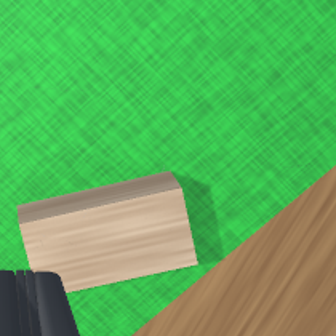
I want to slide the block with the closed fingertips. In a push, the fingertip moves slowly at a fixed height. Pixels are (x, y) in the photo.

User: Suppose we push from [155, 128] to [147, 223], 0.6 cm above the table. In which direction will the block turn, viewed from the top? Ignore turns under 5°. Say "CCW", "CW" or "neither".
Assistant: CW
